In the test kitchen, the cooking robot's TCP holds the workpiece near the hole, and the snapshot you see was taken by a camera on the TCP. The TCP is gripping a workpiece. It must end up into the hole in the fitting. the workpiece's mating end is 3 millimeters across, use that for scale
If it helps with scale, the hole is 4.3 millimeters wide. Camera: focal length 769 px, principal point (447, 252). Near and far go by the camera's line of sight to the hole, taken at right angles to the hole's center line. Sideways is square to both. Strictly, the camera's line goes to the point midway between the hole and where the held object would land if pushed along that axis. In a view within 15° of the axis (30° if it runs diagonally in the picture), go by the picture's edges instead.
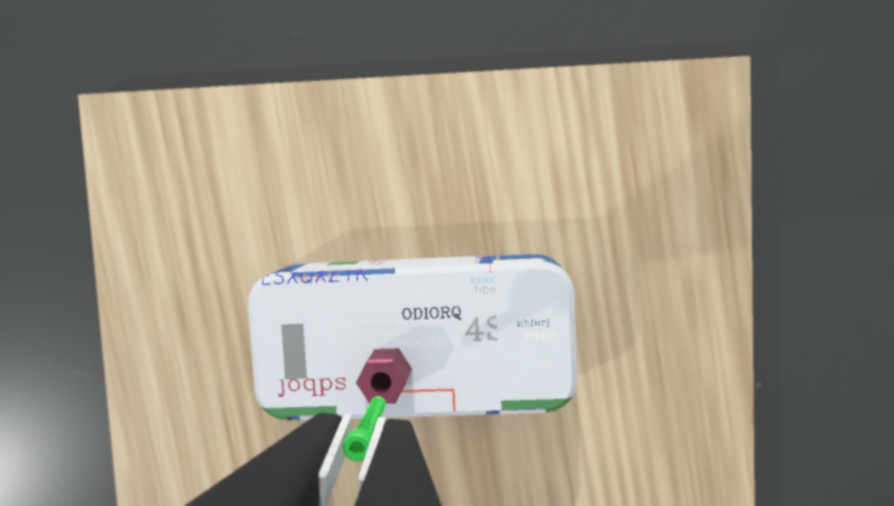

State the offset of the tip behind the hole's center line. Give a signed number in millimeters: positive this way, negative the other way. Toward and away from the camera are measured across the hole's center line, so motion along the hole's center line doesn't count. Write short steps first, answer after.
Tip at (378, 403), hole at (381, 382)
Gap along the axis ≈ 7.1 mm
Pushed straight in, it lands at (383, 393)
Its miss has a component of 8.5 px away from the viewer
Scale that way ≈ 4.87 px/mm
Offset = 8.5 / 4.87 = 1.7 mm
Answer: 1.7
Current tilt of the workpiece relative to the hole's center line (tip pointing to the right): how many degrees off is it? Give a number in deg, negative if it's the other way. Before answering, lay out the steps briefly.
Tip at (378, 403)
20 mm back along its center line: (360, 440)
If it were straight, that would be at (360, 440)
The difference has a component of 0.1 px to the right
At about 6.09 px/mm, that's 0.1 / 6.09 = 0.0 mm
Its tail end leans asin(0.0 / 20) = 0° that way
Answer: 0
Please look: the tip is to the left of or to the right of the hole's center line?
Right
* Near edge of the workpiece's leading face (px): (381, 397)
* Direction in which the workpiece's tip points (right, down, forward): [0.06, -0.10, 0.99]
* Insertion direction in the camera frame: [0.06, -0.10, 0.99]
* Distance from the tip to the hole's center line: 2.3 mm
